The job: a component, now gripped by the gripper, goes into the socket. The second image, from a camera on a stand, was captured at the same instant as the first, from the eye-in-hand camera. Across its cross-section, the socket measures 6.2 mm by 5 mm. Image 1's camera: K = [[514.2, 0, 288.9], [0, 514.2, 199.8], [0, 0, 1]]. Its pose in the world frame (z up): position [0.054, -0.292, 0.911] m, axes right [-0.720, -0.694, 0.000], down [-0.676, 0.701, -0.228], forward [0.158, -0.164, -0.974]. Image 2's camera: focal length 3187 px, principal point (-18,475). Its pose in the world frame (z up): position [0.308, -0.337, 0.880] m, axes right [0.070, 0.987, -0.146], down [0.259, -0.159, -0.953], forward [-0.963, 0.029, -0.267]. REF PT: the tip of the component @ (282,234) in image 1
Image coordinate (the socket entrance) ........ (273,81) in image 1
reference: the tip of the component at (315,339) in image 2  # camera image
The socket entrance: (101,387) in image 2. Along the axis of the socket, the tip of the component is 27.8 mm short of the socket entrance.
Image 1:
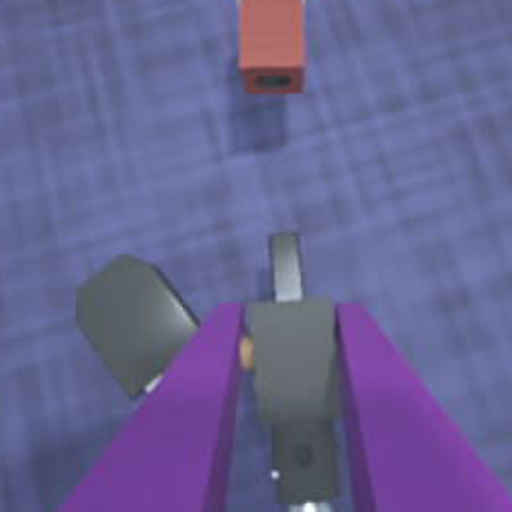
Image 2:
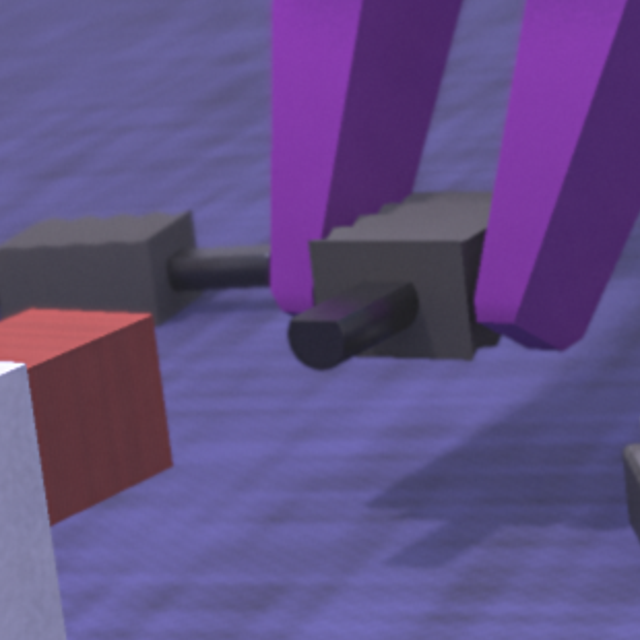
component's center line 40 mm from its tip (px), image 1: (306,476)
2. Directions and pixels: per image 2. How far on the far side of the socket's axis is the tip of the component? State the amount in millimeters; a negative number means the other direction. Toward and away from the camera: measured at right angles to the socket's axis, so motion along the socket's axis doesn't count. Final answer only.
2.6
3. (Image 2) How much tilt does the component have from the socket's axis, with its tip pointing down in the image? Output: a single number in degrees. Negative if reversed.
2
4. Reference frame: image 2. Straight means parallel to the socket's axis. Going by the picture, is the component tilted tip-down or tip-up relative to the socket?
tip-down
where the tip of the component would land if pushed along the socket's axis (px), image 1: (279,91)
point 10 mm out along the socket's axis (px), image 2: (184,349)
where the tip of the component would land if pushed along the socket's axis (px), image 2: (97,440)
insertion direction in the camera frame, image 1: [-0.03, -0.97, 0.23]
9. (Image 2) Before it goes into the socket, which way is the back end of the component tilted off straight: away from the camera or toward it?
The back end is tilted 4° away from the camera.
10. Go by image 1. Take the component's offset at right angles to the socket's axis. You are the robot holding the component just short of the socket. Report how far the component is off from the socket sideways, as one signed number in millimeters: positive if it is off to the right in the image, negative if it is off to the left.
+1.2 mm
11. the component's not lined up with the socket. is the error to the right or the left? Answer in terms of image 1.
to the right
